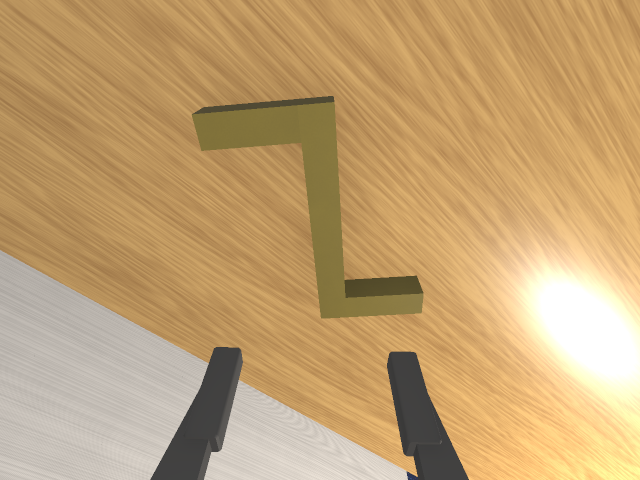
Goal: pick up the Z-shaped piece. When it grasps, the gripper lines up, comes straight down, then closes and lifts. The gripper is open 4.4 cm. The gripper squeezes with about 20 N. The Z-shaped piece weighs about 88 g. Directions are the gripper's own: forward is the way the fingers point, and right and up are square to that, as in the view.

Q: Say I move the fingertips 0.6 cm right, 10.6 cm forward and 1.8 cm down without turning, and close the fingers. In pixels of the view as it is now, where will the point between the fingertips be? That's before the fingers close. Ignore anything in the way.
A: (328, 232)

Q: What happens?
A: The fingers miss it, and close on air.

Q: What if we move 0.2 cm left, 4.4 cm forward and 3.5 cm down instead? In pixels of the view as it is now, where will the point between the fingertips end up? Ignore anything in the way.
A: (312, 329)

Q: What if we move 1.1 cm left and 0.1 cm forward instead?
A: (277, 352)

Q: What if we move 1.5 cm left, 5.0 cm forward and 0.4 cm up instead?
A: (281, 252)
